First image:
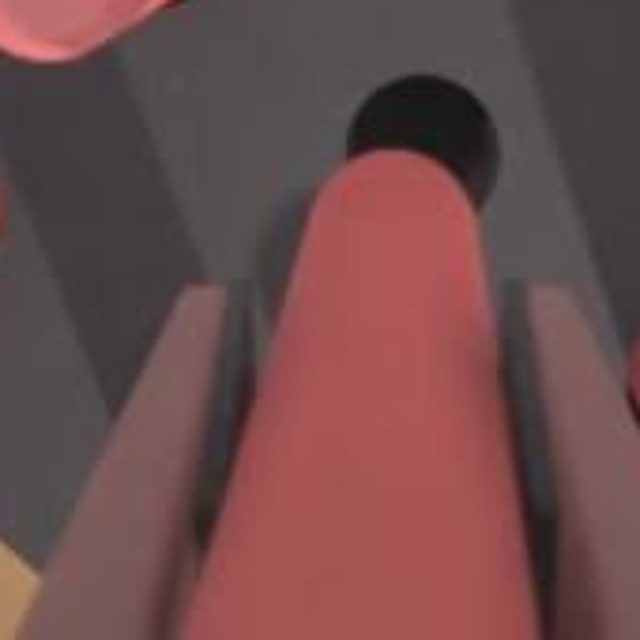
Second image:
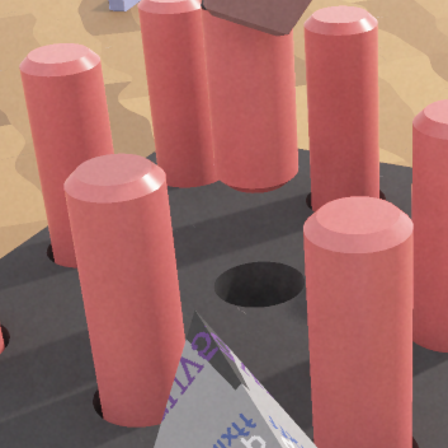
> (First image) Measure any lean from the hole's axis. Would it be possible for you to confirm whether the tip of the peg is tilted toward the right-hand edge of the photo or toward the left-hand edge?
It is tilted toward the right-hand edge.
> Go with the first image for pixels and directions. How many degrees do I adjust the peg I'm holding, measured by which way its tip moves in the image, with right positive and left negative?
-2°
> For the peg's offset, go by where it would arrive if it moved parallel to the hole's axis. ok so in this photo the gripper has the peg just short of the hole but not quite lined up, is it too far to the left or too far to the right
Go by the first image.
too far to the left
